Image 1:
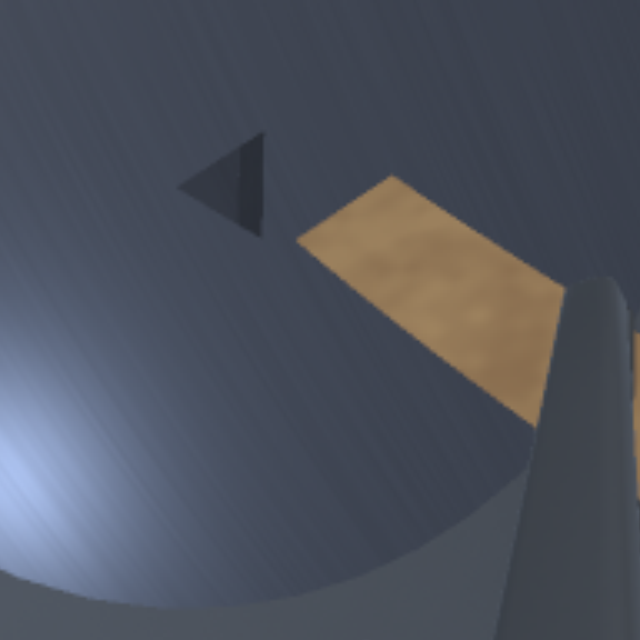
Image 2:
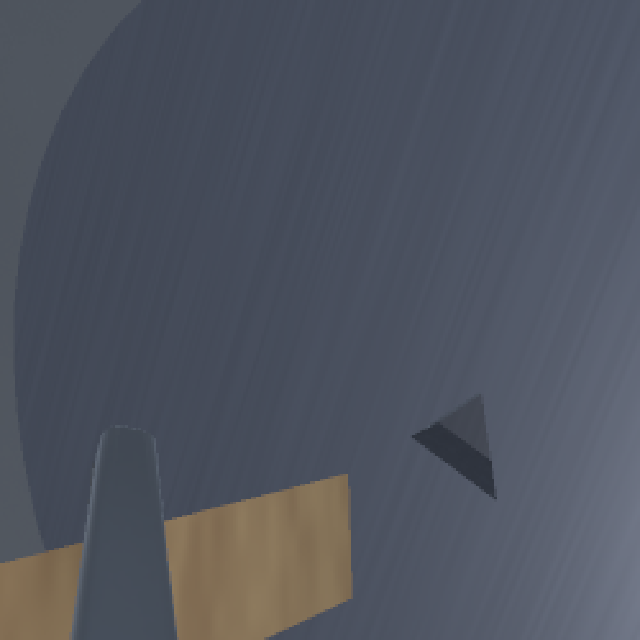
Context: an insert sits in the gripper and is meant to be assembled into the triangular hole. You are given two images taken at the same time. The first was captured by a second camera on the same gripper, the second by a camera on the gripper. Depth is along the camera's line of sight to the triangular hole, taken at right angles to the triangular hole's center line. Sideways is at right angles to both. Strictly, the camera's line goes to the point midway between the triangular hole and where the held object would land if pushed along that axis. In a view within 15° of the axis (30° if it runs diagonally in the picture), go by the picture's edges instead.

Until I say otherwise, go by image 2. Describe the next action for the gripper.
Tilt the insert's tail end 5° toward the bottom of the picture and 14° further from the camera, pivoting on its tip. Shift the insert 1 mm toward the top of the picture and 1 mm nearer to the camera. Then guide it straight in.
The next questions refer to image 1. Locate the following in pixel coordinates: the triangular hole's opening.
(234, 186)
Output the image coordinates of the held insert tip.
(354, 233)
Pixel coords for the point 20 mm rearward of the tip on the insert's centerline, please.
(485, 330)
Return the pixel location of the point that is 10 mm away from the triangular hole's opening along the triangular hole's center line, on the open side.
(272, 202)
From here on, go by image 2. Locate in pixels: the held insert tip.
(320, 531)
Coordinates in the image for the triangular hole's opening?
(461, 442)
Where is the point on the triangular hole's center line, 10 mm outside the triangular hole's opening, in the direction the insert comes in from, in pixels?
(419, 466)
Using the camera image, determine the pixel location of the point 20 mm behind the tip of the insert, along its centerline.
(217, 566)
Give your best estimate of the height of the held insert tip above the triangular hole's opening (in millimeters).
29 mm
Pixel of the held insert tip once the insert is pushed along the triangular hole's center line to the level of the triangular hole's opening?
(461, 449)
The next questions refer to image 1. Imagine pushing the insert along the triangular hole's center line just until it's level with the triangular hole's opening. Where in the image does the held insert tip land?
(229, 180)
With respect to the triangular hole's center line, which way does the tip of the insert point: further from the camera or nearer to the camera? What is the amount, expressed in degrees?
Nearer, 10°
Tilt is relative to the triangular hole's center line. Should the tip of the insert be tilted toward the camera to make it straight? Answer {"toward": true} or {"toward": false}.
{"toward": false}
